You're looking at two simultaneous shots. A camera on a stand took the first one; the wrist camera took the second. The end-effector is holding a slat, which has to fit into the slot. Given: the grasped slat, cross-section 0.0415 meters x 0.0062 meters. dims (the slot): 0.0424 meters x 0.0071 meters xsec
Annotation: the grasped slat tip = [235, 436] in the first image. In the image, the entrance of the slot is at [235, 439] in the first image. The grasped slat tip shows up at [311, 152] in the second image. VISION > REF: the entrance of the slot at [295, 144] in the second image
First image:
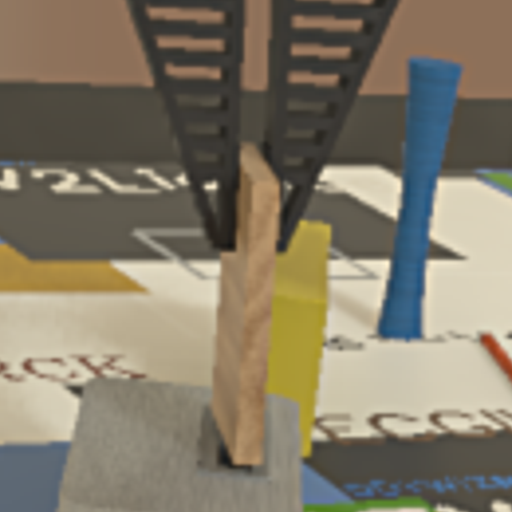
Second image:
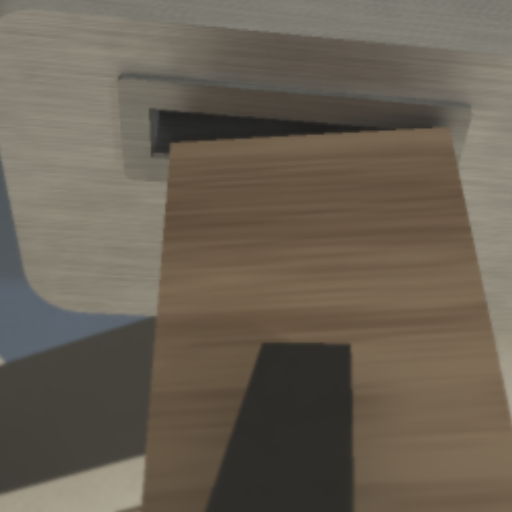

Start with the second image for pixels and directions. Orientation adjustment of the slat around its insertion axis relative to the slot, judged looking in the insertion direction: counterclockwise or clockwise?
clockwise
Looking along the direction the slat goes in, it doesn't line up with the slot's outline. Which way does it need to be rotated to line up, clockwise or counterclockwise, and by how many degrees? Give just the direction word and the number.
clockwise 9
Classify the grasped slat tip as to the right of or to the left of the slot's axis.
Right
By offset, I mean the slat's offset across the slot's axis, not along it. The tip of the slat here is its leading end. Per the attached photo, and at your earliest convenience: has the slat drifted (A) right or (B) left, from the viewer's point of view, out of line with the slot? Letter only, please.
A
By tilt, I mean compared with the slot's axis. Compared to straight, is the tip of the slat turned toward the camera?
Yes
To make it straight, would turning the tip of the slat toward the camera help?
No
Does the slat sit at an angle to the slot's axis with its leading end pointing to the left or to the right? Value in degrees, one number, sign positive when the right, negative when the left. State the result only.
0
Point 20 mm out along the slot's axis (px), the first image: [244, 360]
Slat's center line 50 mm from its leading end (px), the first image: [248, 235]
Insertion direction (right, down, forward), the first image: [-0.16, 0.94, 0.31]
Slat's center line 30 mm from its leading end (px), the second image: [320, 293]
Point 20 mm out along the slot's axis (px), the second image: [299, 228]
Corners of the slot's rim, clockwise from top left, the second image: [152, 111], [435, 134], [426, 175], [154, 154]
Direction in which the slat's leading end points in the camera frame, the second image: [-0.06, -0.83, 0.56]
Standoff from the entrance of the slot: 1.5 mm
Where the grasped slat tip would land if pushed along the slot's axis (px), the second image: [310, 146]
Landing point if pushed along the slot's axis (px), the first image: [234, 442]
